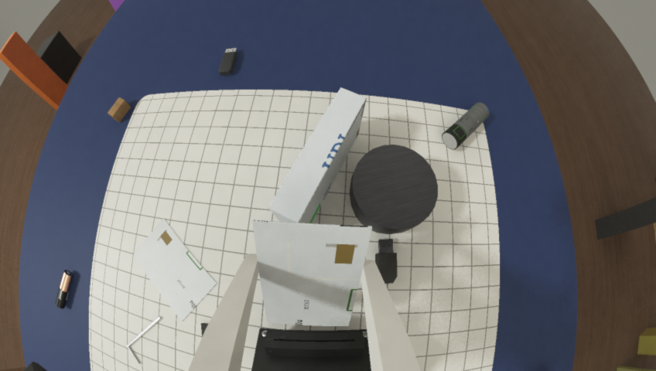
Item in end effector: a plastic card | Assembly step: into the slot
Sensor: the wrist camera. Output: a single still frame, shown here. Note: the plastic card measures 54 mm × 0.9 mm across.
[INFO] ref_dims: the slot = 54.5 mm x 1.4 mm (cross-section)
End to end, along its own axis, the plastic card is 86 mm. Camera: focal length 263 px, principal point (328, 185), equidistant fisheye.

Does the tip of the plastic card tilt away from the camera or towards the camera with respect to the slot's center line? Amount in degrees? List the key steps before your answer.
Tip at (307, 325)
50 mm back along its center line: (309, 277)
If it were straight, that would be at (303, 272)
The difference has a component of 4.9 px towards the camera
At about 1.28 px/mm, that's 4.9 / 1.28 = 3.8 mm
Its rear end leans asin(3.8 / 50) = 4° that way, so its tip points away from the camera
Answer: away, 4°
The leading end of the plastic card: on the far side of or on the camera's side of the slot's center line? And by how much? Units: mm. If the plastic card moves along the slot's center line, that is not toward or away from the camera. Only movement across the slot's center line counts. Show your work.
Tip at (307, 325), slot at (314, 340)
Gap along the axis ≈ 9.6 mm
Pushed straight in, it lands at (308, 332)
Its miss has a component of 8.7 px away from the camera
Scale that way ≈ 1.18 px/mm
Offset = 8.7 / 1.18 = 7.4 mm
Answer: far side, 7.4 mm
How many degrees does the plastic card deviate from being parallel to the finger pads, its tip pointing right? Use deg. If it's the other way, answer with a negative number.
0
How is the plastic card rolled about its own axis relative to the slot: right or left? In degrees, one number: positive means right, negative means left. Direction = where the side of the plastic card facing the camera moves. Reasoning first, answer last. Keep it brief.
Across its tip, its midline runs from (269, 322) to (346, 325)
Matched to the slot, that would run from (269, 322) to (346, 326)
So it's rolled about 0°
Answer: 0
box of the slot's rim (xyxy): [275, 338, 353, 341]
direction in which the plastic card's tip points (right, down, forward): [-0.07, 0.87, 0.48]
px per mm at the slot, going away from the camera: 1.2
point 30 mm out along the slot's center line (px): (312, 315)
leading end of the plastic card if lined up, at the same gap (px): (313, 333)
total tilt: 6°
